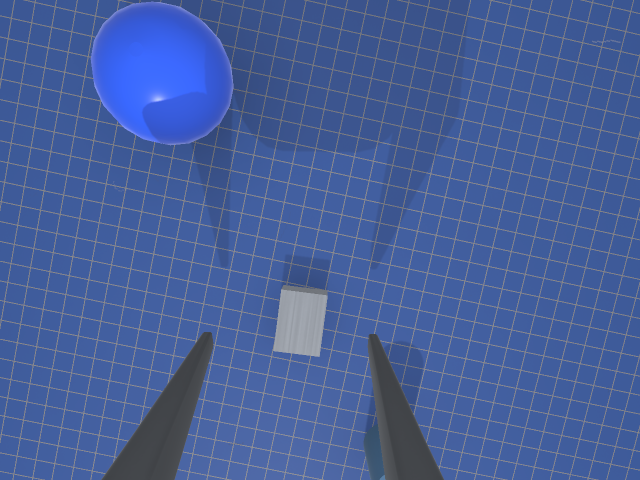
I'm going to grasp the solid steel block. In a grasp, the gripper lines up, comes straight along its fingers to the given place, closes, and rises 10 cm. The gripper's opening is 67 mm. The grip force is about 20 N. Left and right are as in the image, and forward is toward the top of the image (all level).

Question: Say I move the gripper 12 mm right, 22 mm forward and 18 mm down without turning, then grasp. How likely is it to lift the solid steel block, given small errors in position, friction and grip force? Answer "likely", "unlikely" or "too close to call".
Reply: unlikely

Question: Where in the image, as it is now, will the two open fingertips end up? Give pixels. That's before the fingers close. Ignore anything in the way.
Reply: [246, 280] and [387, 282]

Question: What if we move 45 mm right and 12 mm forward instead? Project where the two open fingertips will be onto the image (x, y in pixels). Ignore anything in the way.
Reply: [316, 311] and [471, 313]

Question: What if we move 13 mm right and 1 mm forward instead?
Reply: [242, 336] and [397, 338]

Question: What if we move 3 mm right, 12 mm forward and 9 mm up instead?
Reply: [214, 316] and [379, 318]
